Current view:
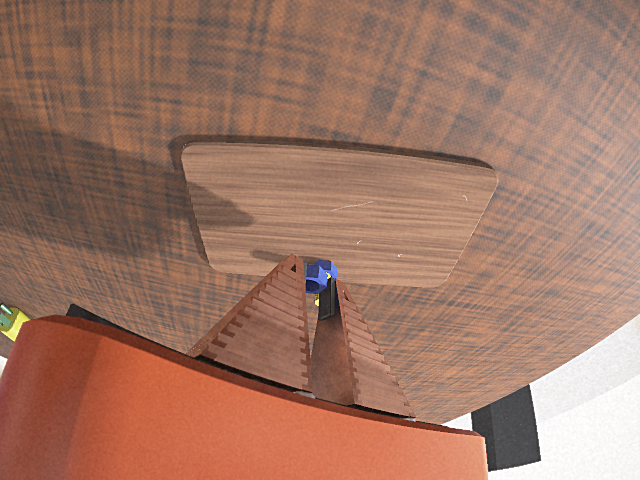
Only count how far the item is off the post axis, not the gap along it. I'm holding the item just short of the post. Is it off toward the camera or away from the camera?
It's off toward the camera.

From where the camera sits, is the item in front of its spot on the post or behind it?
in front

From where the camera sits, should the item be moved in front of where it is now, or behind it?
behind

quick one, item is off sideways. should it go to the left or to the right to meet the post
to the right

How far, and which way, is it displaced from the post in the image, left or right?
4 mm left

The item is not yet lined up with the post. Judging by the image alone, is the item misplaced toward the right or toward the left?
Toward the left
